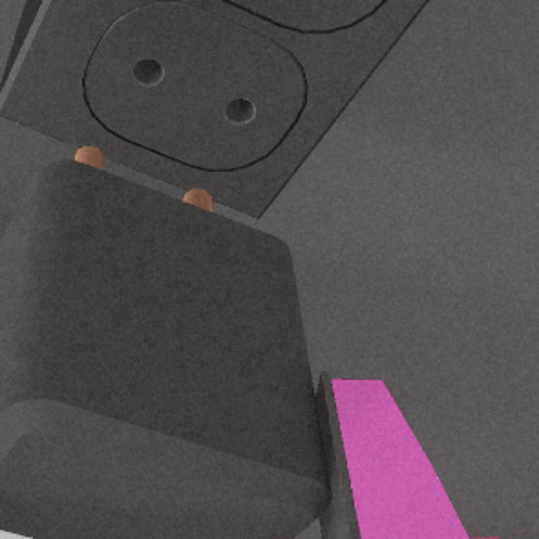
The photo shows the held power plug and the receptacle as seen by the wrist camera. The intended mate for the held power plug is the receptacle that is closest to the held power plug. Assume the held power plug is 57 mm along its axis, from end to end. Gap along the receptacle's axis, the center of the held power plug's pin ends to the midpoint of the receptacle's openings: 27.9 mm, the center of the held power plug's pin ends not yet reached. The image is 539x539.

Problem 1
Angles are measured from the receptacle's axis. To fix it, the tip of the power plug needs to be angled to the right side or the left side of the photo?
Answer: It needs to be angled to the right side.
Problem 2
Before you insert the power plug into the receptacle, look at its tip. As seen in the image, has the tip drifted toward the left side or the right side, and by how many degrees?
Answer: The left side, 2 degrees
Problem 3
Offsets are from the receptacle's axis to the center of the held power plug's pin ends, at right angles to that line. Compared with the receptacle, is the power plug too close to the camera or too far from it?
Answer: Too close
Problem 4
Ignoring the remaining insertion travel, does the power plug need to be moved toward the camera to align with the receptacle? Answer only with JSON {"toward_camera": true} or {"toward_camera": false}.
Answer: {"toward_camera": false}
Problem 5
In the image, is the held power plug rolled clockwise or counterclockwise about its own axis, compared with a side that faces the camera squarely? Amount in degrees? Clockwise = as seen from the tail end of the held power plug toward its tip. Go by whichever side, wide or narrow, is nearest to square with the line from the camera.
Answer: 26° clockwise
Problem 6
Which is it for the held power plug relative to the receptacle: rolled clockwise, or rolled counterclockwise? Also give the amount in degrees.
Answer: 1° clockwise
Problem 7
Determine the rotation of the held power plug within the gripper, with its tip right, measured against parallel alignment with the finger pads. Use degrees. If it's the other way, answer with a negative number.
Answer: 0
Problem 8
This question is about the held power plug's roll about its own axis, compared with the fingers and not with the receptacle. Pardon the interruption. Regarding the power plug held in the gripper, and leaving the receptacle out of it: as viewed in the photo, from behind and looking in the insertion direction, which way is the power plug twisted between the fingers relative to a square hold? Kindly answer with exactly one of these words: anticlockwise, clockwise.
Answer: clockwise
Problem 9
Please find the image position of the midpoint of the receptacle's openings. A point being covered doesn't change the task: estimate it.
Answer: (194, 92)
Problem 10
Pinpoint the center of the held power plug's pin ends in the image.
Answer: (144, 176)
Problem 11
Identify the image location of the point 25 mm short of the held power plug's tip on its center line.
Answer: (142, 294)
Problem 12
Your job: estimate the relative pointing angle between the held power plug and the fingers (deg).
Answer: 0
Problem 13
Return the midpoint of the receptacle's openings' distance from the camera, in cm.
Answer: 16.5 cm
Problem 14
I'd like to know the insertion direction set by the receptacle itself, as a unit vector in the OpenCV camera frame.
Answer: [0.06, -0.63, 0.78]
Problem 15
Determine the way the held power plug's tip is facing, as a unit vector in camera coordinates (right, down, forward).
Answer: [0.02, -0.63, 0.78]
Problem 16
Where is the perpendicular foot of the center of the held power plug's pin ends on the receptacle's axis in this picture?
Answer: (193, 192)
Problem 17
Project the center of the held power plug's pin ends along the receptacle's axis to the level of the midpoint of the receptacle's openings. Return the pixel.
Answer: (151, 77)
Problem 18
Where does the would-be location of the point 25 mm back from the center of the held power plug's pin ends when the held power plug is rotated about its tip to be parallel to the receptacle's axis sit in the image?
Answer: (135, 294)
